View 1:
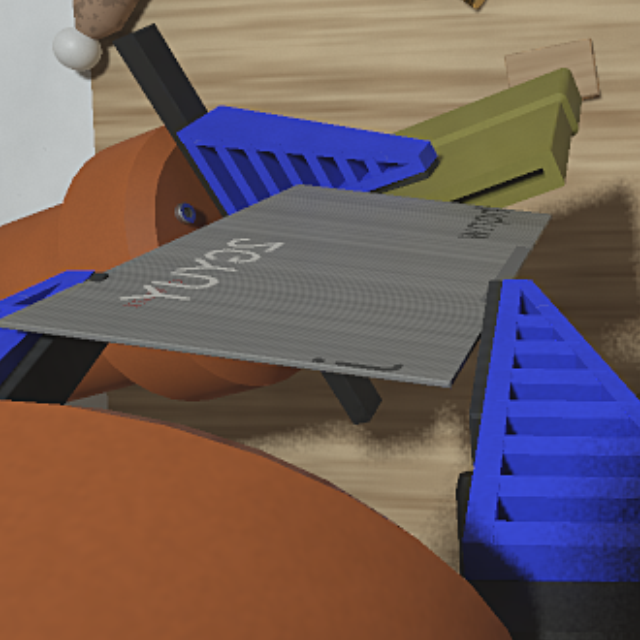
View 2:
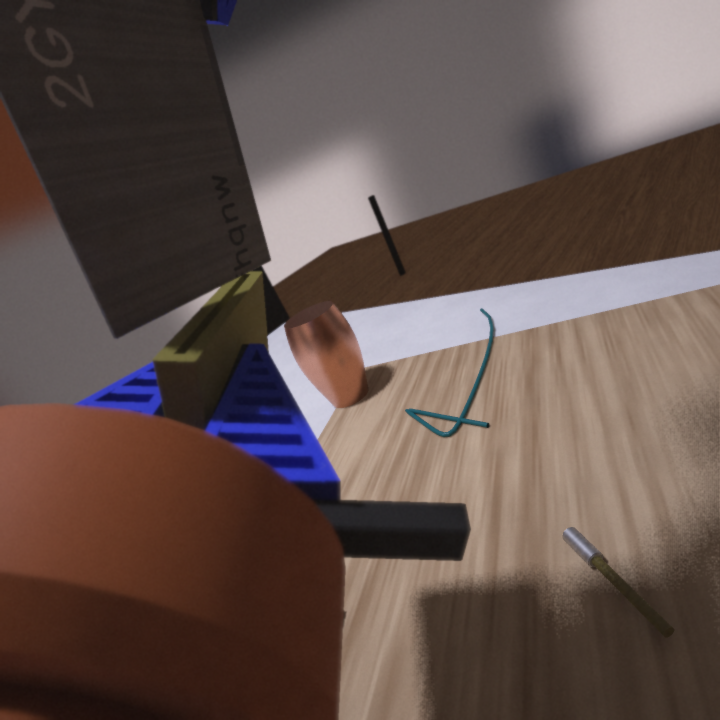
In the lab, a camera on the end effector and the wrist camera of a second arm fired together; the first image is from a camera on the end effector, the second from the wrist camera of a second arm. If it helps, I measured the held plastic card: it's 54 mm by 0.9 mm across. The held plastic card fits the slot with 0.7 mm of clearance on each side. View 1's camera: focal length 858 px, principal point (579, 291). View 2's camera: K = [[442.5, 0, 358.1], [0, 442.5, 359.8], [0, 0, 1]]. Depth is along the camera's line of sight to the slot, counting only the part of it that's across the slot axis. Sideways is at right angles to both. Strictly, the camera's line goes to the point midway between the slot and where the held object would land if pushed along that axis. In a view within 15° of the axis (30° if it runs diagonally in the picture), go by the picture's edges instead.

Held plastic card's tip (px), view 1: (424, 200)
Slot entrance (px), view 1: (425, 215)
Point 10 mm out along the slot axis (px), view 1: (415, 235)
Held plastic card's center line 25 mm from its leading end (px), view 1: (386, 229)
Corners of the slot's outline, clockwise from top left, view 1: (311, 251), (541, 168), (545, 177), (316, 259)
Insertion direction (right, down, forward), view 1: [0.04, -0.48, 0.88]
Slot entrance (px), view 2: (220, 305)
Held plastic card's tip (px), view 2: (206, 293)
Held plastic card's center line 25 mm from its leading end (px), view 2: (171, 190)
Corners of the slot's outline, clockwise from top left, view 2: (243, 274), (250, 274), (185, 353), (174, 353)
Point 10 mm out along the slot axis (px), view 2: (215, 266)
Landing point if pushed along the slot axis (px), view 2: (208, 301)
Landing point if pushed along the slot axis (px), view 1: (426, 196)
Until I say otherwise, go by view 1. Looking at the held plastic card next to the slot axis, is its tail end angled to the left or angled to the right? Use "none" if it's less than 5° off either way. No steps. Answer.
Left
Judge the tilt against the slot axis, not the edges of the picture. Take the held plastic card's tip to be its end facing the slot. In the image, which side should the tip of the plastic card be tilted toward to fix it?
Left
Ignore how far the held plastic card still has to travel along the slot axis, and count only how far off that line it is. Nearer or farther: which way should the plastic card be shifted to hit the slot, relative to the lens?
Farther
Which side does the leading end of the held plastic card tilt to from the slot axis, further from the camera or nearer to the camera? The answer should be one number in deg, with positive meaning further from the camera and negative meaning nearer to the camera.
7.6
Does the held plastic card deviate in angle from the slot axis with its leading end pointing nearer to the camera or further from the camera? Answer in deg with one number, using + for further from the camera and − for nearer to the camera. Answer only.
7.6
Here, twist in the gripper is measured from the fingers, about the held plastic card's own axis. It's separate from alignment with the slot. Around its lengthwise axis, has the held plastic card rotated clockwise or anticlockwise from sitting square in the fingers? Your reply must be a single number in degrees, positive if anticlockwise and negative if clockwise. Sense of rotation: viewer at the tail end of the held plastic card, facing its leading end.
-4.3
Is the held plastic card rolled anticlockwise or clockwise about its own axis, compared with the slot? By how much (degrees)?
Clockwise, 26.3°
